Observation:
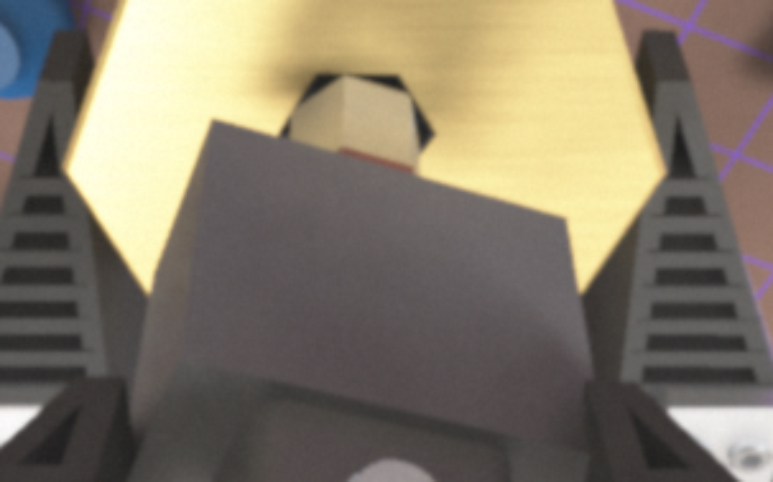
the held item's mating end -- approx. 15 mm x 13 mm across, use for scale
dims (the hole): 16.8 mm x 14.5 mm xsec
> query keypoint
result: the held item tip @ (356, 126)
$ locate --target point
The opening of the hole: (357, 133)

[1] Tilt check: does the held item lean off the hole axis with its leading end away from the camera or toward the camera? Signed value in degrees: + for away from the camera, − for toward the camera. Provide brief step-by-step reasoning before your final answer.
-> Leading end at (356, 126)
30 mm back along its center line: (355, 329)
If it were straight, that would be at (354, 302)
The difference has a component of 28.4 px away from the camera
At about 8.11 px/mm, that's 28.4 / 8.11 = 3.5 mm
Its rear end leans asin(3.5 / 30) = 7° that way, so its leading end points toward the camera
Final answer: -7

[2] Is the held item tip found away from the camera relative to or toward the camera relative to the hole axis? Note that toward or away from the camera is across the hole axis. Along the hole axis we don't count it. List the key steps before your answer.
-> Leading end at (356, 126), hole at (357, 133)
Gap along the axis ≈ 1.7 mm
Pushed straight in, it lands at (356, 118)
Its miss has a component of 15.4 px toward the camera
Scale that way ≈ 7.51 px/mm
Offset = 15.4 / 7.51 = 2.1 mm
Final answer: toward

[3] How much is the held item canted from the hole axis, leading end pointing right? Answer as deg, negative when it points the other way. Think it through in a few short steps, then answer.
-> Leading end at (356, 126)
30 mm back along its center line: (355, 329)
If it were straight, that would be at (354, 302)
The difference has a component of 1.2 px right
At about 10.74 px/mm, that's 1.2 / 10.74 = 0.1 mm
Its rear end leans asin(0.1 / 30) = 0° that way
Final answer: 0

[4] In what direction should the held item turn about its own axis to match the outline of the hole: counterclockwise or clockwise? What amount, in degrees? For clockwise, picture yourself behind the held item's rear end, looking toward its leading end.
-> counterclockwise, 20°

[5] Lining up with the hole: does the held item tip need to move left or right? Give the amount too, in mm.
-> right, 0.1 mm
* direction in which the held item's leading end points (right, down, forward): [0.00, -0.69, 0.72]
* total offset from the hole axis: 2.1 mm
